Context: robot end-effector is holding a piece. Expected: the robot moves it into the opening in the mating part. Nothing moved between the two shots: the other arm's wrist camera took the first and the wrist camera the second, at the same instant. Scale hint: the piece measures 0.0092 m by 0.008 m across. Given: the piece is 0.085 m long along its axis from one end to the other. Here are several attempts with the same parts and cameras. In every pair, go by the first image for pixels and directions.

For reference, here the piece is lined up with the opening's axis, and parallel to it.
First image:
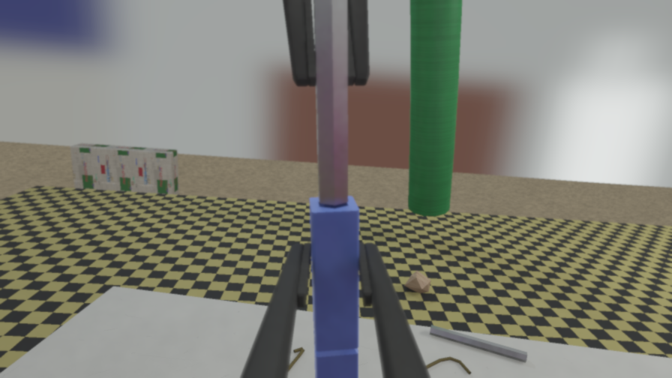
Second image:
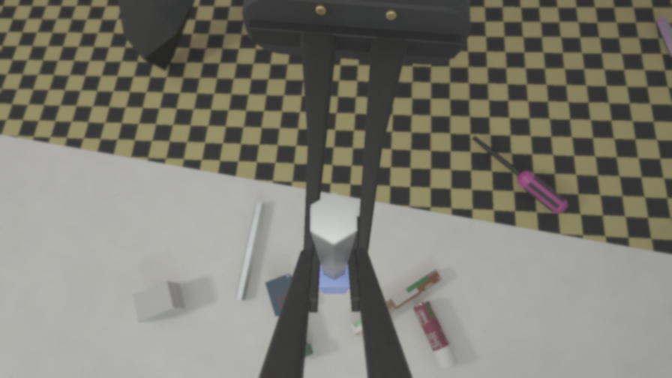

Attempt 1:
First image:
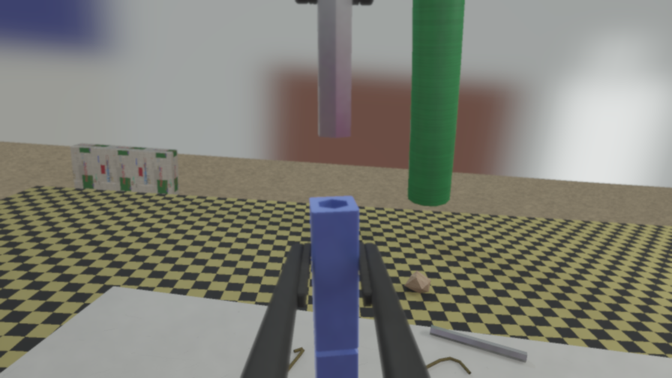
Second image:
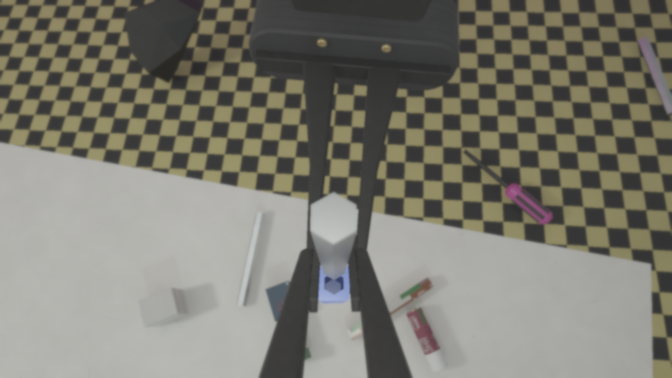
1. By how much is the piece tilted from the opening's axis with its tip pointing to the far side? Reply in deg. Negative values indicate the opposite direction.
0
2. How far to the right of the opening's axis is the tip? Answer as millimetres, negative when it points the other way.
1
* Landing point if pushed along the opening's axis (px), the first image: x=335, y=208
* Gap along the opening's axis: 20 mm

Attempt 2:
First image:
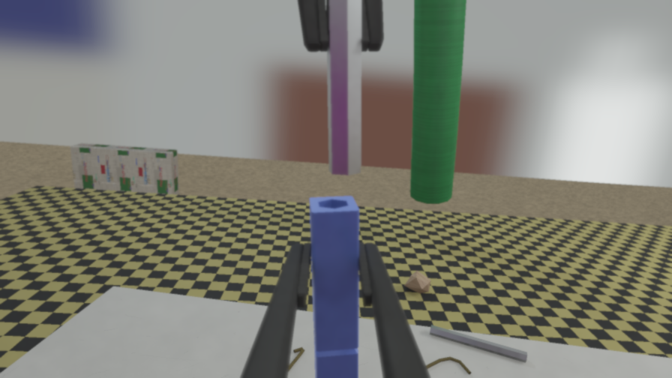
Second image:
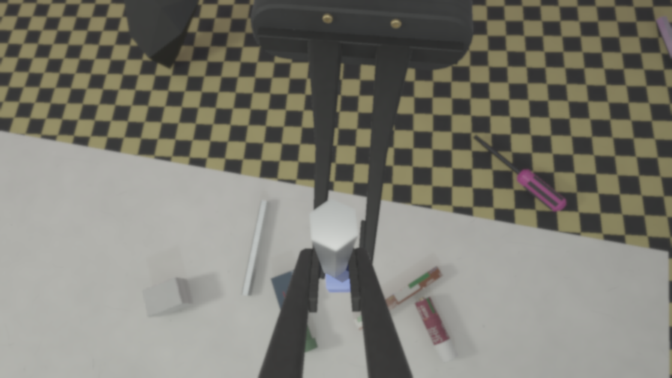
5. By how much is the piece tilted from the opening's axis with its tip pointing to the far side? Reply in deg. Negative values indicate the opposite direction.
0
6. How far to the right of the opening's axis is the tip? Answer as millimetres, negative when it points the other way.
3
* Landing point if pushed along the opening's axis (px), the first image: x=344, y=204
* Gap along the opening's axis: 9 mm

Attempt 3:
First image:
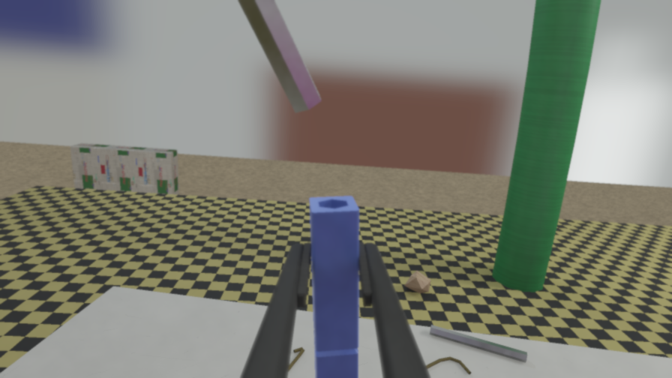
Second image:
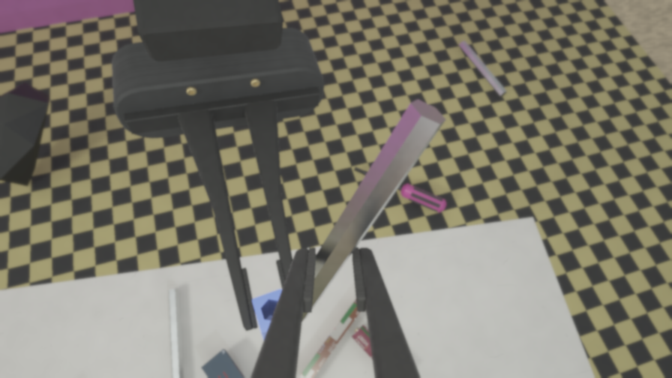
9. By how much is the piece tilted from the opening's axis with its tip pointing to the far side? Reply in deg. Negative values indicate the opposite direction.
17
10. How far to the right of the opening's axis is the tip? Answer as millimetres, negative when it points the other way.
-7
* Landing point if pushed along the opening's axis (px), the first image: x=310, y=196
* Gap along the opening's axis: 27 mm

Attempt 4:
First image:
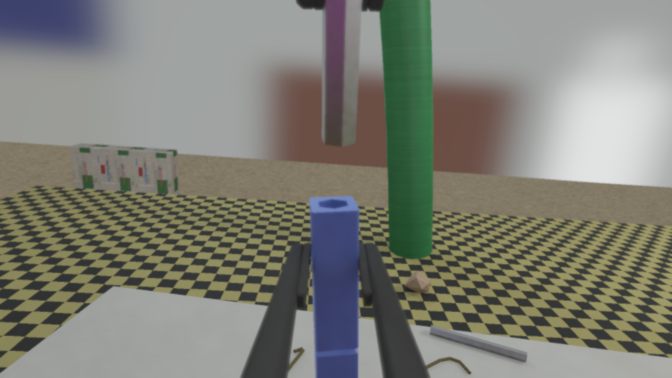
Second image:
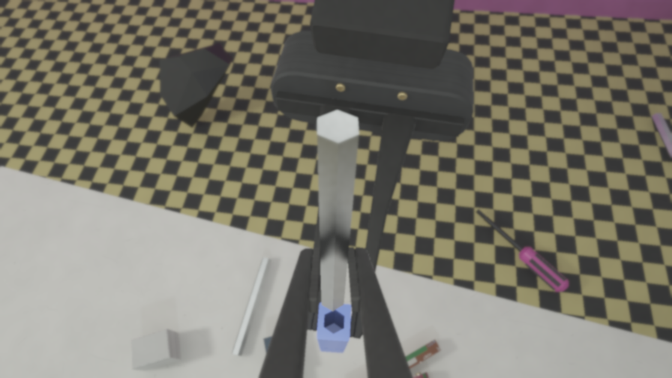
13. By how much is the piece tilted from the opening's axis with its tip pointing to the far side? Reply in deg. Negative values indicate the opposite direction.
12
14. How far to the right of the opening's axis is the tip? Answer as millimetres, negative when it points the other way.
2
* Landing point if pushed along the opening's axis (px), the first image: x=339, y=209
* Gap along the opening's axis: 19 mm

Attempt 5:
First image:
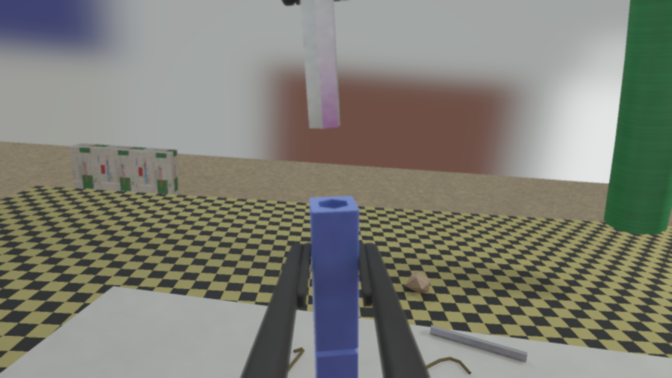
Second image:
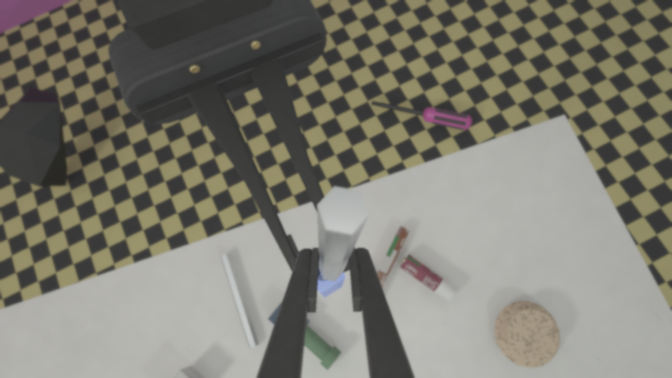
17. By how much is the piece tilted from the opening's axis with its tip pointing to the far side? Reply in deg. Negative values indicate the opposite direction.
1
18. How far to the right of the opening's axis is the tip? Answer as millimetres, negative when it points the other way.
-2
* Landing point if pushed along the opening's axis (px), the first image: x=326, y=201
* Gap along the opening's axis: 22 mm
